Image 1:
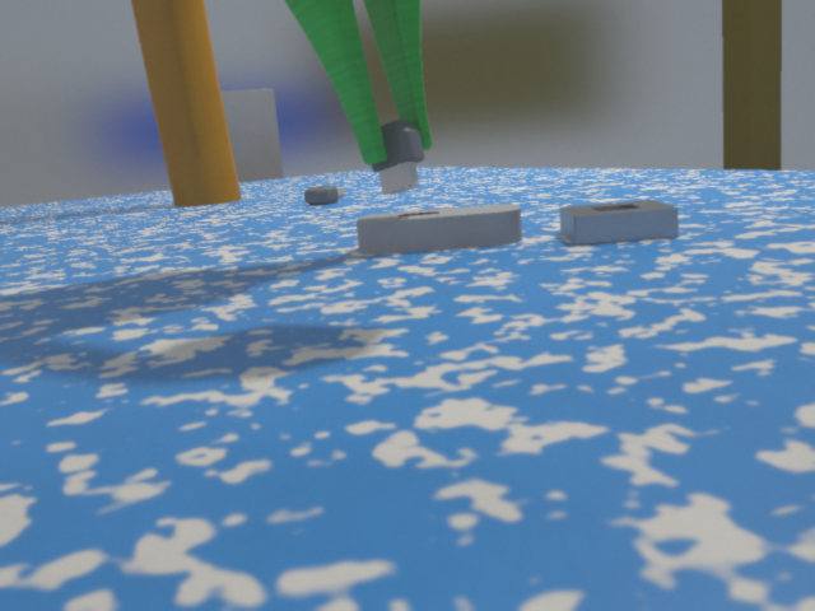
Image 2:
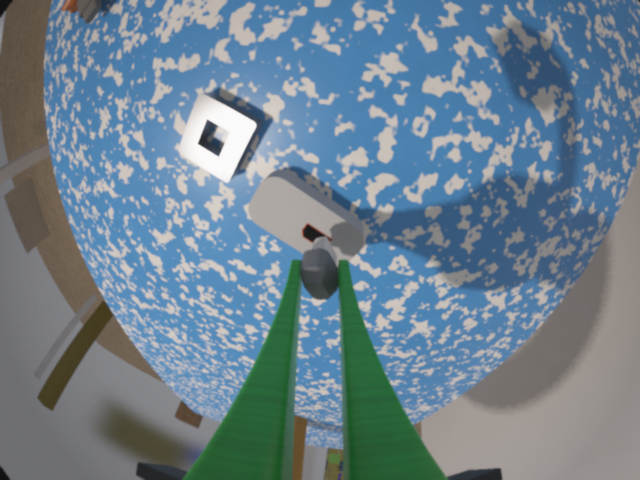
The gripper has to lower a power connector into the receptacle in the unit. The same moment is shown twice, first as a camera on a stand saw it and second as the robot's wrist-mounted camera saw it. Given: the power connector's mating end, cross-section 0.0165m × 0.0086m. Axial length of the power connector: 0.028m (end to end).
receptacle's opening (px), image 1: [418, 214]
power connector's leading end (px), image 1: [403, 189]
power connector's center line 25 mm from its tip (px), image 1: [391, 132]
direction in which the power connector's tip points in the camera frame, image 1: [0.20, 0.98, 0.00]
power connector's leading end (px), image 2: [324, 247]
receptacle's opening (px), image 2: [315, 236]
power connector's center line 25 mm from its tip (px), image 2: [318, 286]
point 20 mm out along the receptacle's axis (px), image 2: [309, 257]
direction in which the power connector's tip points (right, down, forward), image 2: [0.13, -0.73, 0.67]
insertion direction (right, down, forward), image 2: [0.12, -0.55, 0.83]
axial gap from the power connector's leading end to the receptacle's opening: 0.0113 m
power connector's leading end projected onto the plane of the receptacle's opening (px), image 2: [327, 236]
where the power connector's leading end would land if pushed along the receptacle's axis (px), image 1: [406, 216]

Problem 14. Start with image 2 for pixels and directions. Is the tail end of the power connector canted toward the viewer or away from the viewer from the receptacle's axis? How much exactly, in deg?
away, 13°

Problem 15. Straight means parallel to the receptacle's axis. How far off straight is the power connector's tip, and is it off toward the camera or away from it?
13°, toward the camera

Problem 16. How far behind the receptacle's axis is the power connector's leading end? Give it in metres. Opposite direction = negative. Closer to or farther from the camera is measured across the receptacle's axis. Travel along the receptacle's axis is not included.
-0.0022

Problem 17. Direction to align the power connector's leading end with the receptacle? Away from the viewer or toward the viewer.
away

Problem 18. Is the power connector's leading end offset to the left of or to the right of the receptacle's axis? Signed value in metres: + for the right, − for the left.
0.0066

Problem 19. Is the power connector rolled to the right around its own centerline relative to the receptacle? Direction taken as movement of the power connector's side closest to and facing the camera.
yes

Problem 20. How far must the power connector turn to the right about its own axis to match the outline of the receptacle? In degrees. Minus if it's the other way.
-35

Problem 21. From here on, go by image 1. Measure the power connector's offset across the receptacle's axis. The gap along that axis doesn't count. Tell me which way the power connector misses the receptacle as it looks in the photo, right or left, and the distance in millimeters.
Left, 5.5 millimeters

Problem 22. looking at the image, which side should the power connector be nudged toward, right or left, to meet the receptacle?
right

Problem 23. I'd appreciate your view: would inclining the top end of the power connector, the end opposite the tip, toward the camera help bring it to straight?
Yes

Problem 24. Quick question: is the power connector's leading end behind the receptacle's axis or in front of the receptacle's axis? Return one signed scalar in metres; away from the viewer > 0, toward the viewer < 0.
-0.0043

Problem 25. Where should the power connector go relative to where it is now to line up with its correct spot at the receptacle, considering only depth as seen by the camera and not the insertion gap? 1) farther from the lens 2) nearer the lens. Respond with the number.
1
